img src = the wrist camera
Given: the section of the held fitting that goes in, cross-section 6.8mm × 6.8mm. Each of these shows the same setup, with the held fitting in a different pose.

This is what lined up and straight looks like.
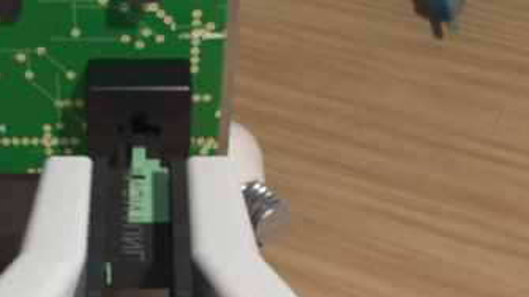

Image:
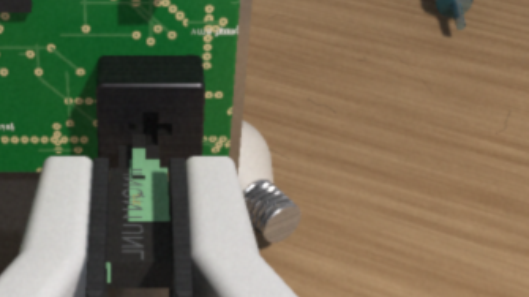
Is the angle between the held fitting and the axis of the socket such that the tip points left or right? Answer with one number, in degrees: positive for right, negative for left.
0

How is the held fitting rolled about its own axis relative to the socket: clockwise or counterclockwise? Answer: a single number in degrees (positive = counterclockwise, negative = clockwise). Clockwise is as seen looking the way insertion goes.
0

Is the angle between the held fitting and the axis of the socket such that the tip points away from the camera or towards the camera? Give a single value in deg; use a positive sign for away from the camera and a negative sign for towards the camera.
0
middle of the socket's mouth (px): (150, 129)
